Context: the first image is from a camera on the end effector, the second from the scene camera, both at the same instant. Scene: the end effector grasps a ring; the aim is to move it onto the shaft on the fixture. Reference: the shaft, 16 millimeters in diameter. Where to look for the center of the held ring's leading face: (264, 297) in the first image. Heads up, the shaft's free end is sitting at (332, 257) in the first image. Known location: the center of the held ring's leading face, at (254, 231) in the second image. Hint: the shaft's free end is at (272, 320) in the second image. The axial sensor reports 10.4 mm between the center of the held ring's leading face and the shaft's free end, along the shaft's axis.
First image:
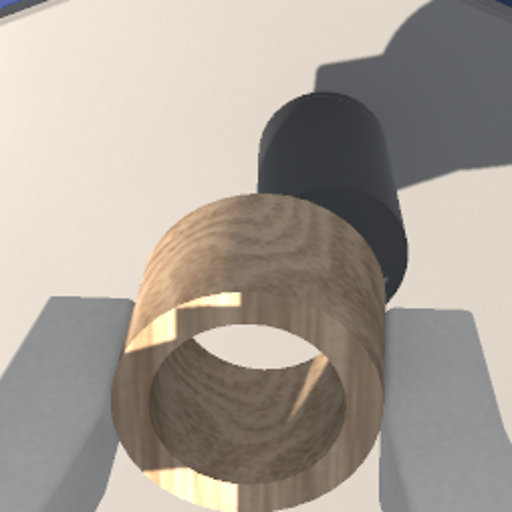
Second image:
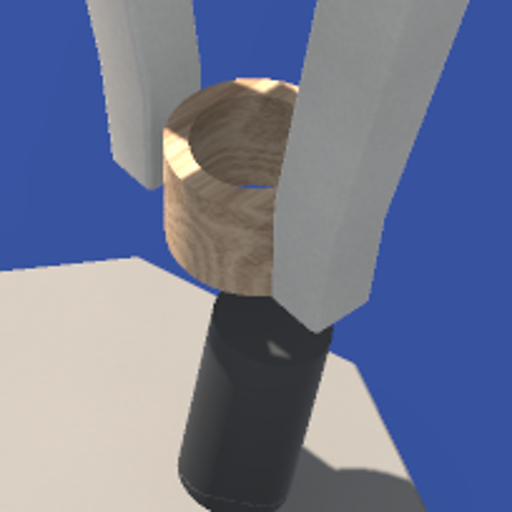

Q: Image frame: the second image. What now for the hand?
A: Tilt the ring's back end 9° to the right and 4° away from the viewer, pivoting on its leading end. Move the ring 5.1 mm to the right and 4.8 mm toward the viewer. Then push it straight on.
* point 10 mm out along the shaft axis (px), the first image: (336, 300)
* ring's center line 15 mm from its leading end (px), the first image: (249, 395)
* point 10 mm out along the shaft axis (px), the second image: (286, 268)
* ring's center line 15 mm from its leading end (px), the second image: (255, 149)
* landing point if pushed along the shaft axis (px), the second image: (241, 285)
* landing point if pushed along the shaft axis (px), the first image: (265, 252)
